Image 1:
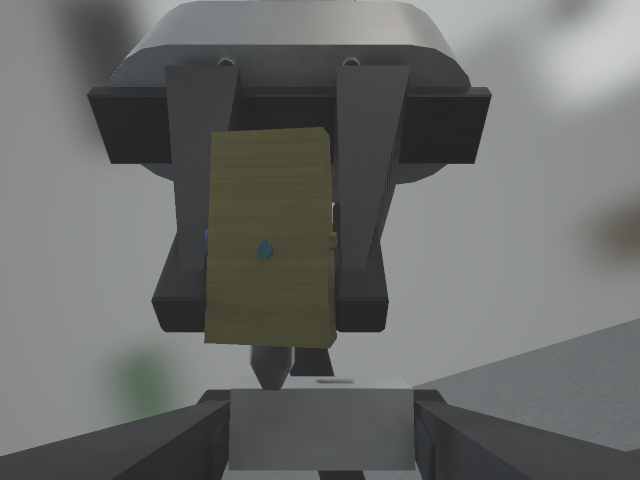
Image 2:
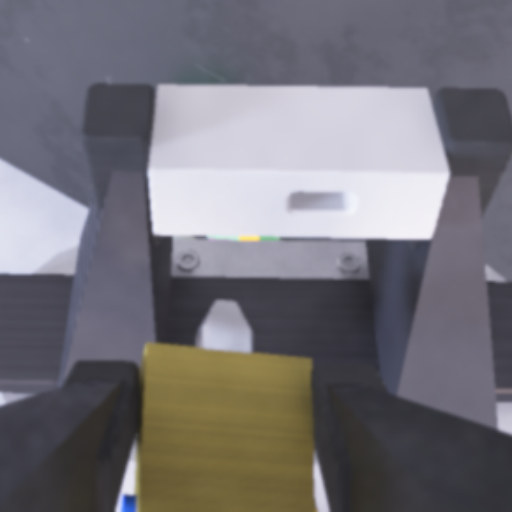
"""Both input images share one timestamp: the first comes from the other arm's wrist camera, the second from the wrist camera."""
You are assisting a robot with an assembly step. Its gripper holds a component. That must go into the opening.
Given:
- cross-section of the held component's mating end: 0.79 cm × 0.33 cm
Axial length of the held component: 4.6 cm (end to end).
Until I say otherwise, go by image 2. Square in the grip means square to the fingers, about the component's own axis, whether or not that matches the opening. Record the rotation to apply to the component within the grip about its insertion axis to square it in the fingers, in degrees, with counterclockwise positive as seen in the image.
+11°

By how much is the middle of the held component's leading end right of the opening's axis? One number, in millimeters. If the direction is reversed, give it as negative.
-14

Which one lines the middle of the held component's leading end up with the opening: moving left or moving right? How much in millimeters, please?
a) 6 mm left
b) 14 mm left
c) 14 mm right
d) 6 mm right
c

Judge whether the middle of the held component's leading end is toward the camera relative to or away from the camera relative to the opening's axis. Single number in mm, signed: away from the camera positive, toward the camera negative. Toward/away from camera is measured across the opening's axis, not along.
+19

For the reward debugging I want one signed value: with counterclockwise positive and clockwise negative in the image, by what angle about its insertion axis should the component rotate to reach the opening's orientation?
11°

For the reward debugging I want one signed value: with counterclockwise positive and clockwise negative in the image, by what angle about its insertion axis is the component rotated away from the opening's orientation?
-11°

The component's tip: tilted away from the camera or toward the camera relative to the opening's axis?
Toward

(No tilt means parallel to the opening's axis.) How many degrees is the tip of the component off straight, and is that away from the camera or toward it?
7°, toward the camera
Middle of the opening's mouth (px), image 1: (336, 381)
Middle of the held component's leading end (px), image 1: (272, 389)
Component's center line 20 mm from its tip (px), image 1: (271, 277)
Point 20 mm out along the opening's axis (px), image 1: (336, 290)
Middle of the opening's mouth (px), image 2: (321, 203)
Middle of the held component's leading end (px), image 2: (225, 302)
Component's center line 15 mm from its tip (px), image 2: (224, 409)
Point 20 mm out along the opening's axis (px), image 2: (335, 344)
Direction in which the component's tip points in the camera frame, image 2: [0.02, -0.75, 0.67]
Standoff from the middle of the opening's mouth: 2 mm
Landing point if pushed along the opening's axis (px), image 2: (225, 289)
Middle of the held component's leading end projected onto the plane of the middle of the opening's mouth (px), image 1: (271, 402)
